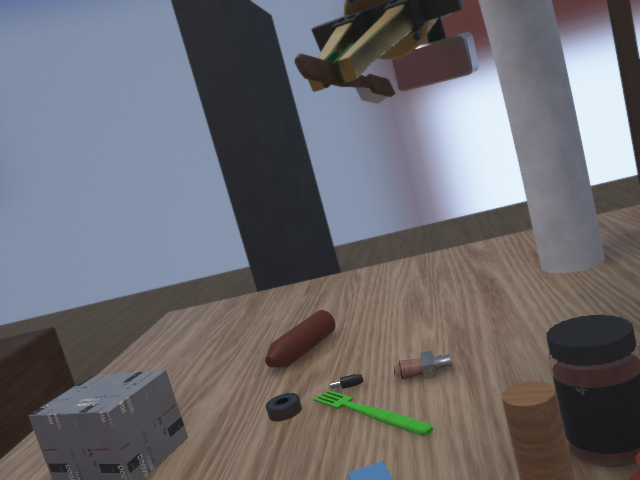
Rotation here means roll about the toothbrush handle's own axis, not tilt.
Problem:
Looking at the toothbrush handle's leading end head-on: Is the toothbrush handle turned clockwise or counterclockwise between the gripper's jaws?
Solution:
counterclockwise
